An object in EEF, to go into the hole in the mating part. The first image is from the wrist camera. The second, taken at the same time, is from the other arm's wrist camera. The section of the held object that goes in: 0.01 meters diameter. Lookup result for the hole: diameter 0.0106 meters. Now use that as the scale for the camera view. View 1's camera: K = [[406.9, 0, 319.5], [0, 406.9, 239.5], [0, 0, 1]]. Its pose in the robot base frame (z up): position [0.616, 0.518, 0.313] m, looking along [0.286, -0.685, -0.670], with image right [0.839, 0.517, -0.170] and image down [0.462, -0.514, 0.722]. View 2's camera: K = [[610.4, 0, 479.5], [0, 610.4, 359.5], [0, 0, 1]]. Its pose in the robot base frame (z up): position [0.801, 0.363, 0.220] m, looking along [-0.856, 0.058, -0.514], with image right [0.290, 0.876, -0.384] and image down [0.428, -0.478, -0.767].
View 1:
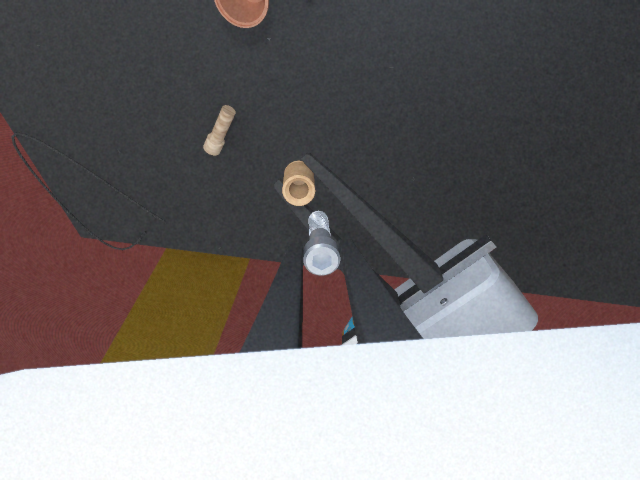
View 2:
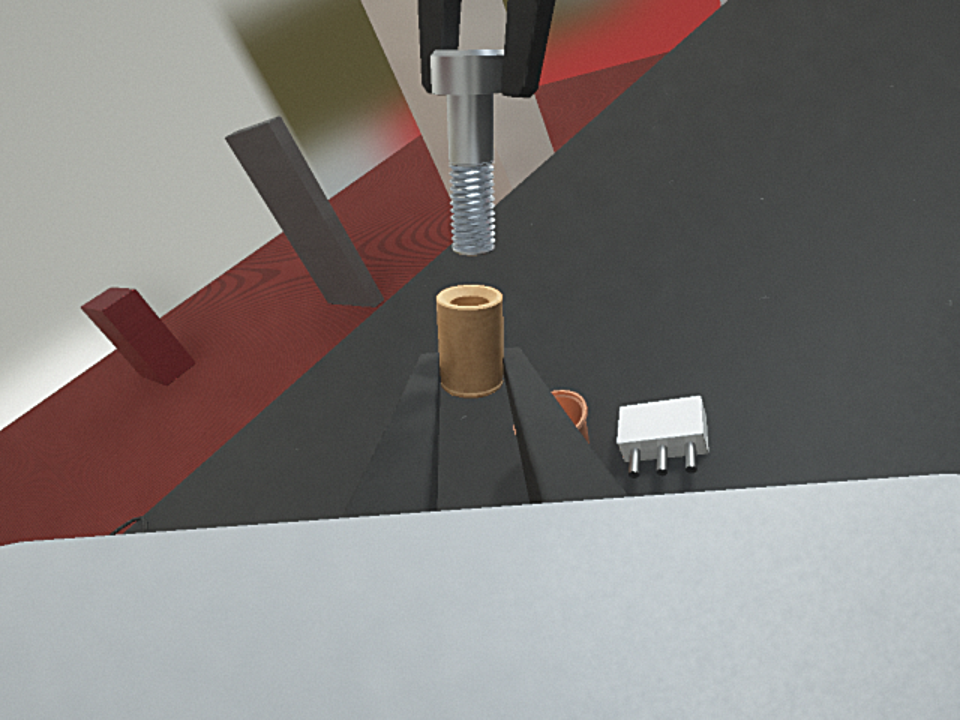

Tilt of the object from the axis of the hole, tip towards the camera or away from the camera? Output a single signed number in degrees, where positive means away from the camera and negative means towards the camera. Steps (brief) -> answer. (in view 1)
Tip at (318, 219)
30 mm back along its center line: (320, 248)
If it were straight, that would be at (320, 248)
The difference has a component of 0.0 px towards the camera
At about 1.98 px/mm, that's 0.0 / 1.98 = 0.0 mm
Its tail end leans asin(0.0 / 30) = 0° that way
Answer: 0

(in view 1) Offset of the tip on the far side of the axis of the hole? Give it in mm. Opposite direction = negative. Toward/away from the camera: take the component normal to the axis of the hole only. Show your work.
View 1: tip at (318, 219), hole at (298, 191)
View 2: tip at (473, 249), hole at (469, 295)
Let g be the gap along the axis, d the offset away from view 1's camera, and s the offset to the right in view 1
s ≈ 9.4 mm
In view 1 it looks 14.0 mm out along the axis: 0.36 g + 0.93 d - 0.06 s = 14.0
In view 2 it looks 10.5 mm out along the axis: 0.93 g - 0.27 d - 0.23 s = 10.5
Solving: g = 16.3 mm, d = 9.3 mm
Answer: 9.3

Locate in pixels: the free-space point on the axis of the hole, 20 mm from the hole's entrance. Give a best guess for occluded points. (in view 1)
(298, 206)

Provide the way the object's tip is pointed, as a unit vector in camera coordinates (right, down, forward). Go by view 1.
[-0.04, -0.47, 0.88]

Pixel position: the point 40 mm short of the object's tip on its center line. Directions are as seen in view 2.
(468, 55)

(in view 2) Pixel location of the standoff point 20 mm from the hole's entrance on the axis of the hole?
(467, 219)

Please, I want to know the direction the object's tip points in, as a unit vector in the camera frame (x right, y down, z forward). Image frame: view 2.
[0.02, 0.89, 0.45]

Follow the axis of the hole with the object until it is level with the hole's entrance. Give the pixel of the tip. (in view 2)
(475, 315)

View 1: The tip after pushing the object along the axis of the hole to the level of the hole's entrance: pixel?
(317, 206)
